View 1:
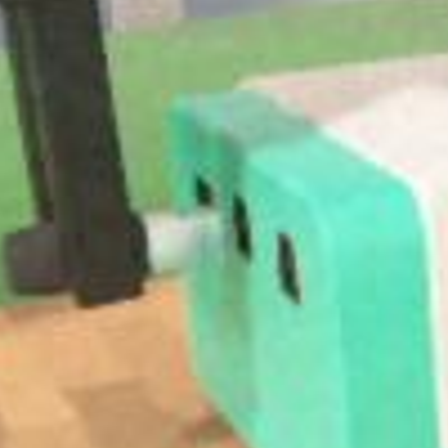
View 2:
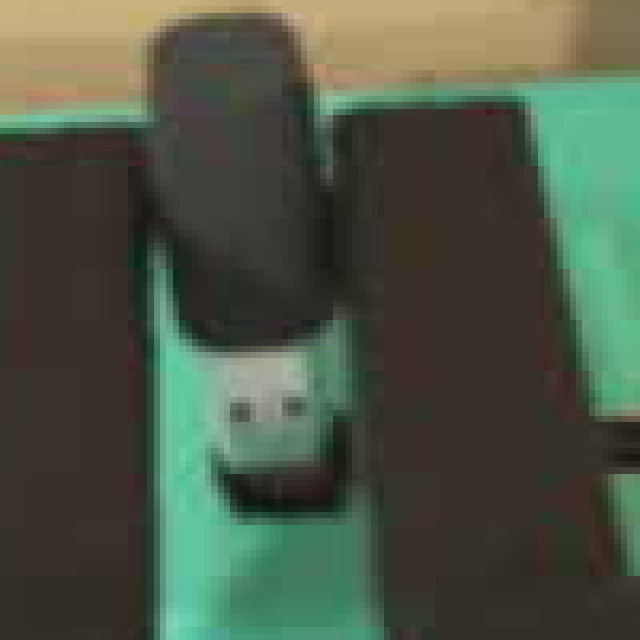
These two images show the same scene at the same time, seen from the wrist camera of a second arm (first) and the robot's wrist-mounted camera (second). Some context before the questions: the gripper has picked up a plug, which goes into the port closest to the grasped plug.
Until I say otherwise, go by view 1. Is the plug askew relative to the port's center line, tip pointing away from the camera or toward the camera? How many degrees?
3 degrees away
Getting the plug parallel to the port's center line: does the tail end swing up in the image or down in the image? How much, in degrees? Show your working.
Tip at (218, 233)
30 mm back along its center line: (24, 262)
If it were straight, that would be at (22, 264)
The difference has a component of 1.3 px up in the image
At about 6.84 px/mm, that's 1.3 / 6.84 = 0.2 mm
Its tail end leans asin(0.2 / 30) = 0° that way
So: 0 degrees
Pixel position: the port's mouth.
(242, 227)
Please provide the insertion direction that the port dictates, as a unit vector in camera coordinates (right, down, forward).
[0.91, -0.17, 0.38]
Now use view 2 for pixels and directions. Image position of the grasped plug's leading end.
(271, 426)
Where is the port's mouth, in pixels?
(288, 465)
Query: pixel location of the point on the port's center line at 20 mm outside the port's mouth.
(276, 249)
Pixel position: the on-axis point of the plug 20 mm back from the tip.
(243, 209)
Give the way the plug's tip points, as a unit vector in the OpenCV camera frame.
[0.11, 0.77, 0.63]
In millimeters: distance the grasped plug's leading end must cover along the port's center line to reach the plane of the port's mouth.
4.0 mm
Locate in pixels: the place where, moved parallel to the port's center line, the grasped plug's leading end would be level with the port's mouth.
(274, 466)
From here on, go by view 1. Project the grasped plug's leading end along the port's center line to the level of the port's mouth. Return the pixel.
(244, 229)
